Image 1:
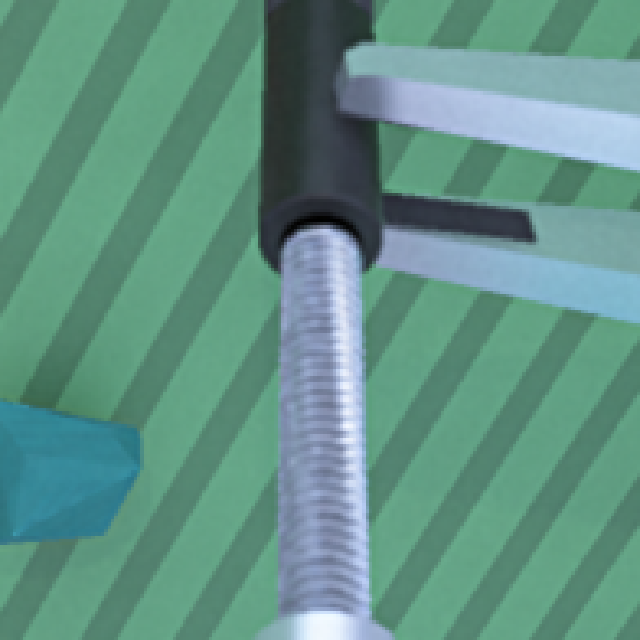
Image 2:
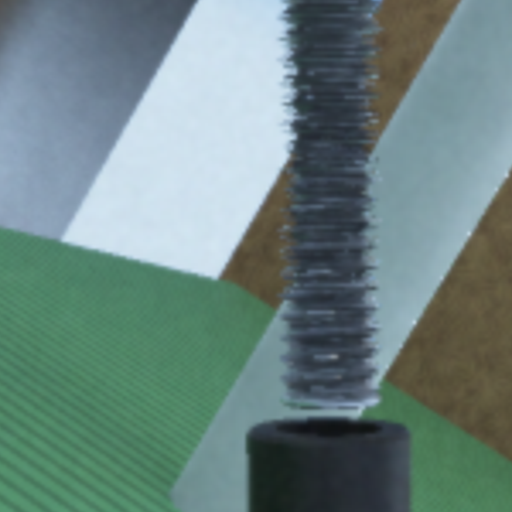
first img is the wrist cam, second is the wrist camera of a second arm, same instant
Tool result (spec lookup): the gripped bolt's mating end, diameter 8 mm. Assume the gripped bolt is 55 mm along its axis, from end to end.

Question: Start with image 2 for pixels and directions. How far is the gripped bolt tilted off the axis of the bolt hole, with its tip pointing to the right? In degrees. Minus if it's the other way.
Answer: 0
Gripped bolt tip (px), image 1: [321, 255]
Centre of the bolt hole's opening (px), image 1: [320, 243]
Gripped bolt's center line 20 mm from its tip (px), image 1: [322, 404]
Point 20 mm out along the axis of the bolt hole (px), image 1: [321, 389]
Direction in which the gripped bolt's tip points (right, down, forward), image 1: [0.00, -0.78, 0.63]
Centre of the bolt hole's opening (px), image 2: [329, 427]
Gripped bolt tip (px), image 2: [330, 403]
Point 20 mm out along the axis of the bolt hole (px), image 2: [329, 164]
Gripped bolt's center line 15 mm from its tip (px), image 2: [330, 206]
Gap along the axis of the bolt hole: 1.9 mm
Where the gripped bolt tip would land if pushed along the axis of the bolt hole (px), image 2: [330, 427]
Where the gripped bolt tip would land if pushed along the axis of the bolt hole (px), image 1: [320, 242]
